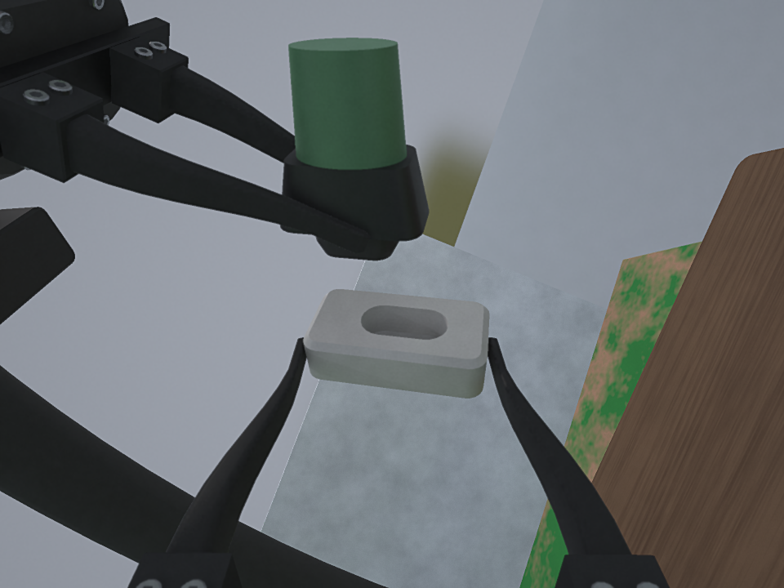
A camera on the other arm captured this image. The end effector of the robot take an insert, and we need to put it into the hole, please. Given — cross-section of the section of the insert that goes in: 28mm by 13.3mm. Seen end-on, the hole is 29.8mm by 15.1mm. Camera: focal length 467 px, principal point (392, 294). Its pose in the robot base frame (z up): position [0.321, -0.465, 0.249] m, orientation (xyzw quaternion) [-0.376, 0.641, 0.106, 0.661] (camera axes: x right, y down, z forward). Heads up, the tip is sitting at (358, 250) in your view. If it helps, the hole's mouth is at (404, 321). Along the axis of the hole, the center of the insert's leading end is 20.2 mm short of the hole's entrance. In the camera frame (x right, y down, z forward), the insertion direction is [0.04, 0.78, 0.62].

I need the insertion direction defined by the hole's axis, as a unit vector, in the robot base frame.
[0.00, 0.92, -0.38]

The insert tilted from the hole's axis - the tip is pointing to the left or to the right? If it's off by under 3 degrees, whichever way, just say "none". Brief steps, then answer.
Tip at (358, 250)
50 mm back along its center line: (346, 92)
If it were straight, that would be at (343, 94)
The difference has a component of 2.6 px to the right
At about 3.7 px/mm, that's 2.6 / 3.7 = 0.7 mm
Its back end leans asin(0.7 / 50) = 1° that way, so its tip points to the left
So: none

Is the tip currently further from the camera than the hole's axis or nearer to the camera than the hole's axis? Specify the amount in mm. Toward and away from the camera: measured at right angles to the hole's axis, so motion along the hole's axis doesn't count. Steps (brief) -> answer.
Tip at (358, 250), hole at (404, 321)
Gap along the axis ≈ 20.2 mm
Pushed straight in, it lands at (363, 297)
Its miss has a component of 26.9 px further from the camera
Scale that way ≈ 1.85 px/mm
Offset = 26.9 / 1.85 = 14.5 mm
So: 14.5 mm further

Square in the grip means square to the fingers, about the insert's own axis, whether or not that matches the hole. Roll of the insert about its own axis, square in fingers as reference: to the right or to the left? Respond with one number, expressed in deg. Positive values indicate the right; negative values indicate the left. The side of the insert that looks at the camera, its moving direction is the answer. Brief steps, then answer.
Across its tip, its midline runs from (325, 247) to (392, 253)
Square in the fingers, that would run from (325, 247) to (392, 253)
So it's rolled about 0°
So: 0

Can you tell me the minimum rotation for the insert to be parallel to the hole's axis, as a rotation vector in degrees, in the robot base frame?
[0, -1, -2]

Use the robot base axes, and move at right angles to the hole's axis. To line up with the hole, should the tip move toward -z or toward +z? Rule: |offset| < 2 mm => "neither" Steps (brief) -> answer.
Move to the right ≈ 13.8 mm, along [0.21, -0.37, -0.90]
Move further from the camera ≈ -14.5 mm, along [0.98, 0.08, 0.20]
z: 13.8 × -0.9 + -14.5 × 0.2 = -15.3 mm
So: -z

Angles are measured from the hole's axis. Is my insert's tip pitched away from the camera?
No.

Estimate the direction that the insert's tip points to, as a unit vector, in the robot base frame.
[-0.05, 0.93, -0.38]

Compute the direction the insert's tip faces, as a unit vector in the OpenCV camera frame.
[0.02, 0.81, 0.59]
